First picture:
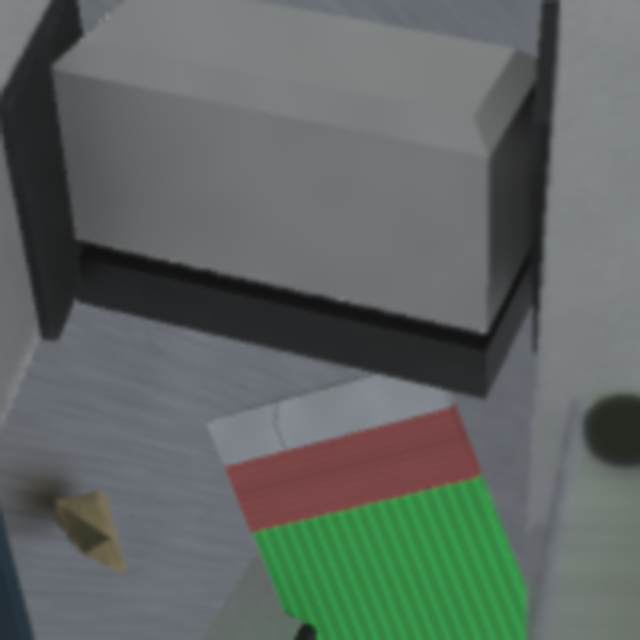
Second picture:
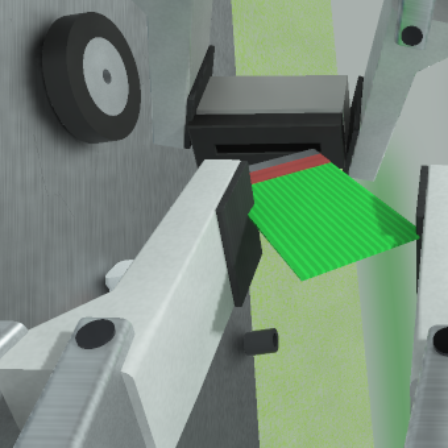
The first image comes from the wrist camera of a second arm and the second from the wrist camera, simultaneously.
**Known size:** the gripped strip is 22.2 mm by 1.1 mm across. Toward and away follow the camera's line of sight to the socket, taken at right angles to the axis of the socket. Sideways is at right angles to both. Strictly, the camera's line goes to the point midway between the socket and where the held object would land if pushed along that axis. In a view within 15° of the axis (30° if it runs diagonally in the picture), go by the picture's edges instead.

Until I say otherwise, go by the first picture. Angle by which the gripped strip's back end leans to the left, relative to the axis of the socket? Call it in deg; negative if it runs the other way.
-19

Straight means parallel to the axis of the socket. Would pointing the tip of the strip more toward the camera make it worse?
No

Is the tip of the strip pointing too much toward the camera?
No

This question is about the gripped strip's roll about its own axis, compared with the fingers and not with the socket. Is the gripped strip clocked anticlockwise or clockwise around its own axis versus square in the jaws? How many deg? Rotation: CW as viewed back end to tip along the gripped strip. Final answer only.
6 degrees anticlockwise

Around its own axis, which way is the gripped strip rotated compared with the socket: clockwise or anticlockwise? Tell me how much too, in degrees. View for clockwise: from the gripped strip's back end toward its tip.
0 degrees

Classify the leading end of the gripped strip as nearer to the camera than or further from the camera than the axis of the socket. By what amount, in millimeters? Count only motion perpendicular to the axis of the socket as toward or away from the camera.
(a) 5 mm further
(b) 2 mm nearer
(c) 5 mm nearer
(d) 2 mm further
b
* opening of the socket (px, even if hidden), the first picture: (311, 300)
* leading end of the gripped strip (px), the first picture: (318, 389)
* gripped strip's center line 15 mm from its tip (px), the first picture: (386, 559)
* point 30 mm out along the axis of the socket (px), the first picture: (323, 570)
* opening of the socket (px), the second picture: (268, 148)
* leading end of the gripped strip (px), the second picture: (266, 163)
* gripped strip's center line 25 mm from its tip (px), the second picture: (308, 202)
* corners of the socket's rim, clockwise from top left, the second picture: (215, 145), (319, 143), (320, 152), (216, 154)
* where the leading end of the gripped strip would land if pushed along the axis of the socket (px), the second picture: (271, 143)
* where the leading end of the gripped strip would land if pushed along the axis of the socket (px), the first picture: (315, 316)

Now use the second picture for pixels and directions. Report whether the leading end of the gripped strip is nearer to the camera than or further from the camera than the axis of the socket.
nearer

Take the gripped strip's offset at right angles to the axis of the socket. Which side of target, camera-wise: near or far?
Near.
